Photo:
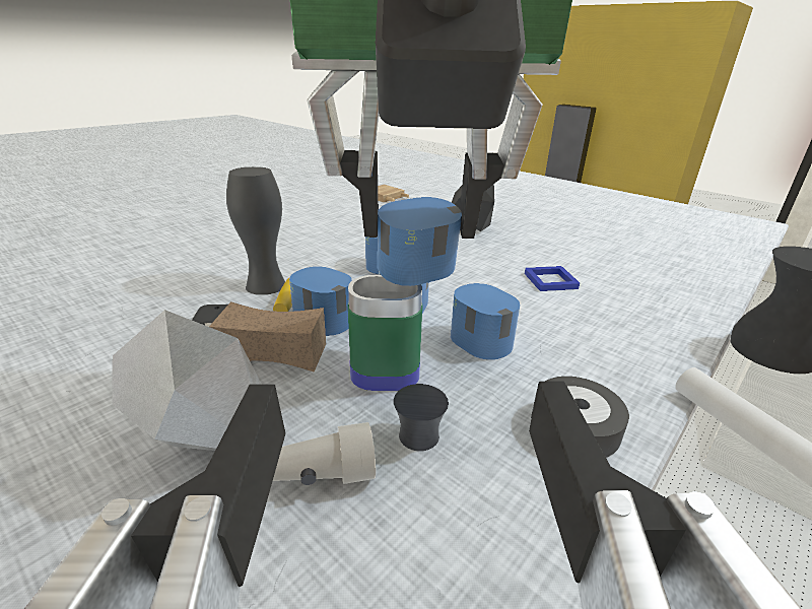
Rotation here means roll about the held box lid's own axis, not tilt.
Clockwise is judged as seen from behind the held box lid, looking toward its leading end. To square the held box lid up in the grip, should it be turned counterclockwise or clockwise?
clockwise

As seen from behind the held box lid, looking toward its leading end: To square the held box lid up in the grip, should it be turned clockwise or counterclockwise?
clockwise
